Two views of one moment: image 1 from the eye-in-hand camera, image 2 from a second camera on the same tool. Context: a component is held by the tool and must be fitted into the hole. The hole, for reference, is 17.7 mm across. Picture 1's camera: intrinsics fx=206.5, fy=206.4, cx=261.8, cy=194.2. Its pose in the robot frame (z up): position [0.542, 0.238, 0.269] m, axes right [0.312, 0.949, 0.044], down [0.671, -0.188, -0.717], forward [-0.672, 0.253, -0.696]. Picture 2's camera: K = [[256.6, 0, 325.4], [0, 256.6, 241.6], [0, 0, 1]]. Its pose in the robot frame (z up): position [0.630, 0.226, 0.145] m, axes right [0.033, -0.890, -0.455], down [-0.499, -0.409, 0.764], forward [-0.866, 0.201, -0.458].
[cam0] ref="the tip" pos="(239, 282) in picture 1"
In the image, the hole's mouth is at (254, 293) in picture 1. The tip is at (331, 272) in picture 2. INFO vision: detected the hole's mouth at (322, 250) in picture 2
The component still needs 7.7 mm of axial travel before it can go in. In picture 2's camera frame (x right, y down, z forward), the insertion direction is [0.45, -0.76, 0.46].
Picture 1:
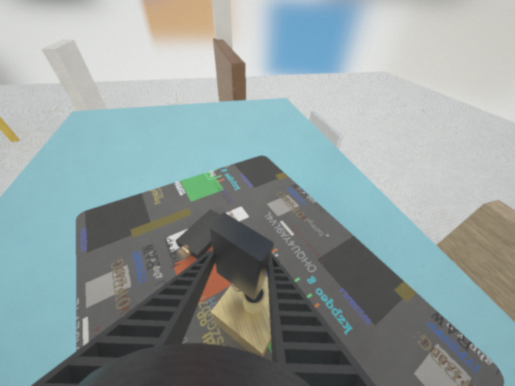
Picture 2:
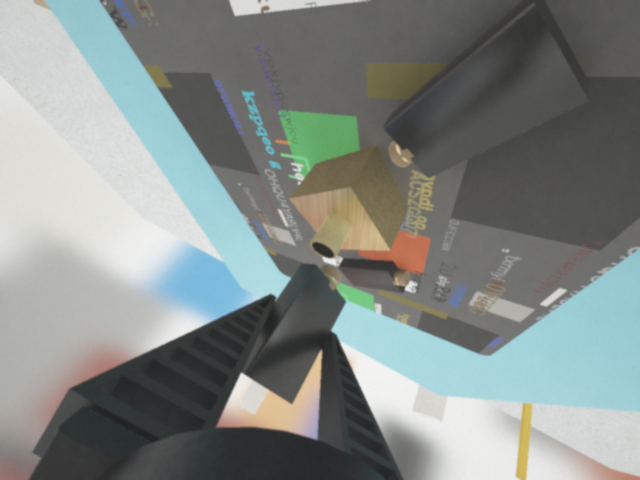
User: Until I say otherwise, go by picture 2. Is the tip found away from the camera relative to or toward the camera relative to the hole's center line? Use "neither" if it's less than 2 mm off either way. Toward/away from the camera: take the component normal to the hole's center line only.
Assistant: away
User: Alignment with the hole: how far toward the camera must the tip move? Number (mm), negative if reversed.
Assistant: 8.3
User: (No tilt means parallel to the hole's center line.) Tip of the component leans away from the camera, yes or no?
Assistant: Yes
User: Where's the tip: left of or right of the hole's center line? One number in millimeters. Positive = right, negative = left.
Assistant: 12.7
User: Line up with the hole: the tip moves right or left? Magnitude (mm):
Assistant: left, 12.7 mm
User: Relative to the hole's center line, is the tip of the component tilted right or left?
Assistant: right
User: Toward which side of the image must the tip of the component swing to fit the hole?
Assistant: Left
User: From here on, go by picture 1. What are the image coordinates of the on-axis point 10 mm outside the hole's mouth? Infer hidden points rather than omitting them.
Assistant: (254, 288)
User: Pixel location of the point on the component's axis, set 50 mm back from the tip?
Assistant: (240, 257)
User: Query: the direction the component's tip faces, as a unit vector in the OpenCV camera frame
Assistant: [-0.09, 0.69, 0.72]
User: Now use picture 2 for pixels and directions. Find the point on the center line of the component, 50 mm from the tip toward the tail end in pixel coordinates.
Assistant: (293, 335)
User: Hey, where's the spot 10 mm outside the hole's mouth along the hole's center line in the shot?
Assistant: (316, 261)
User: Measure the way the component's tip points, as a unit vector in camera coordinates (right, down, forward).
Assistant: [0.48, -0.73, 0.49]
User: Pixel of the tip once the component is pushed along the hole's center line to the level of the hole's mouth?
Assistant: (336, 263)
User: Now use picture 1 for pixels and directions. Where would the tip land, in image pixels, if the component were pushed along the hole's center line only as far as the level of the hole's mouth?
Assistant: (239, 285)
